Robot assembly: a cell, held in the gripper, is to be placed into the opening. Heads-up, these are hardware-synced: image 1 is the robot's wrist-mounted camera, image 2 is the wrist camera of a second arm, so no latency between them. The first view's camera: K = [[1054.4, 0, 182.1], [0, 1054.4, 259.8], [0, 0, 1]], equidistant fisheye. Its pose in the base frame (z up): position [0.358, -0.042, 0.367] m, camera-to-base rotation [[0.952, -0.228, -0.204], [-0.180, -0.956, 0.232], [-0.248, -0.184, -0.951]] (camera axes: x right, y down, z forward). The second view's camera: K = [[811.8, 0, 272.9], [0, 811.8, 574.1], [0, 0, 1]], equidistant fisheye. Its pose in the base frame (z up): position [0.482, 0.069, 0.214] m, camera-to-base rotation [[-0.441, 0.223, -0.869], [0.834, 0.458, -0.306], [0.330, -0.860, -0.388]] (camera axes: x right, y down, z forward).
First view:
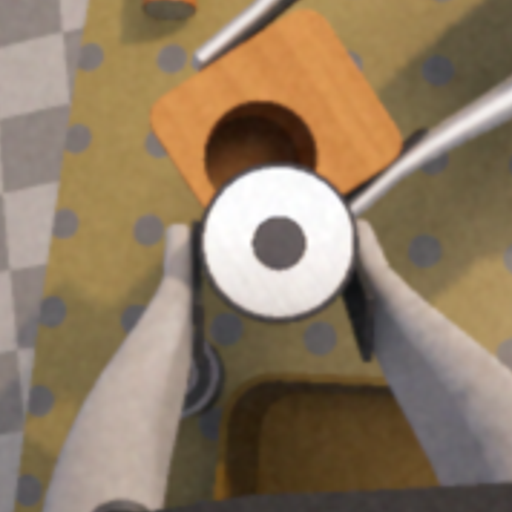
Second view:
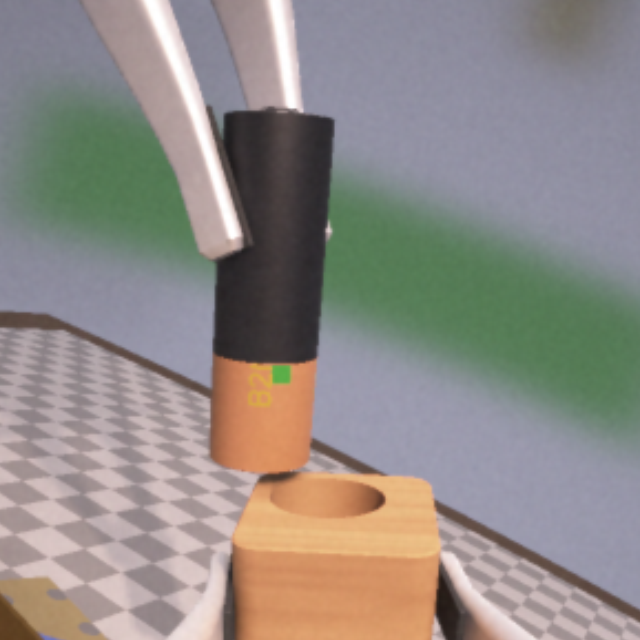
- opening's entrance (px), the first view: x=260, y=157
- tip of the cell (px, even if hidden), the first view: x=257, y=252
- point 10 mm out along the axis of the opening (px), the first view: x=263, y=155
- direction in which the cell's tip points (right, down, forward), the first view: [0.03, 0.01, 1.00]
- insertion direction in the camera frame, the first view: [0.02, -0.06, 1.00]
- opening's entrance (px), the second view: x=327, y=496
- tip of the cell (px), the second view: x=259, y=457
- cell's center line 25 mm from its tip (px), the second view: x=265, y=339
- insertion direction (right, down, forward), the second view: [0.01, 0.90, 0.43]
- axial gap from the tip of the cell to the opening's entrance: 4 mm
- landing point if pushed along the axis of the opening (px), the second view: x=259, y=476
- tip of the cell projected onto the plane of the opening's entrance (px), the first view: x=256, y=251

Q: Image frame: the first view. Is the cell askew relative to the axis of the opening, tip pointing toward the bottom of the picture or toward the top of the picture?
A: down

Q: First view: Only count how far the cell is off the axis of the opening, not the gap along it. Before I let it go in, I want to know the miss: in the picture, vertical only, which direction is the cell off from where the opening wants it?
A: Down

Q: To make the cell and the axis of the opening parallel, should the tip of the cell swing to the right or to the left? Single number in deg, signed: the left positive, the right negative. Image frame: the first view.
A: 1

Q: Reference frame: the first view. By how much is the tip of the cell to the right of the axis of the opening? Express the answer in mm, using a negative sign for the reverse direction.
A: -1
